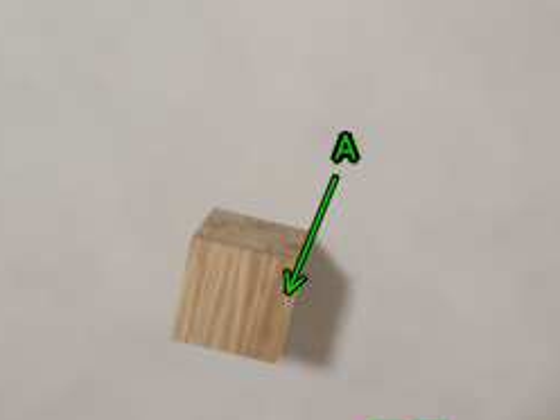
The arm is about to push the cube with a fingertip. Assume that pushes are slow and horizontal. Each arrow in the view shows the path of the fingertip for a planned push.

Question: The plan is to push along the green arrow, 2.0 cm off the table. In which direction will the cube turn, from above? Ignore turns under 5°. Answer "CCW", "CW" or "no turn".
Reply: CW
